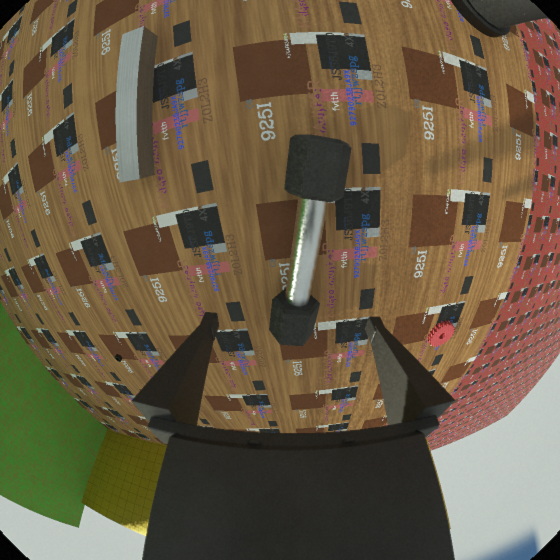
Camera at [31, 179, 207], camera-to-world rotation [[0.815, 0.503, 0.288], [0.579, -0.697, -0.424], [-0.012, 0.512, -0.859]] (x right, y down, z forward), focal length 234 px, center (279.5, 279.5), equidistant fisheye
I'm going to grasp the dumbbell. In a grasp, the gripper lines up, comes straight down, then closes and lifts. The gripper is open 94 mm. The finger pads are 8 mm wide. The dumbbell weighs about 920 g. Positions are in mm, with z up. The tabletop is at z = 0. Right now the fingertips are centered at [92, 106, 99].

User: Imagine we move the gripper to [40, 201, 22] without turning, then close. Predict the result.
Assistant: It slips out of the fingers as they lift.

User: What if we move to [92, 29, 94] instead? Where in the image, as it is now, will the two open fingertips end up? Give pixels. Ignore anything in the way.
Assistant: [182, 369] and [293, 377]

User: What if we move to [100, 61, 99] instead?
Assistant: [202, 359] and [328, 364]

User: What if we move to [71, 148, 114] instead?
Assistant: [212, 264] and [405, 271]

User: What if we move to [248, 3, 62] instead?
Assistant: [303, 405] and [373, 400]
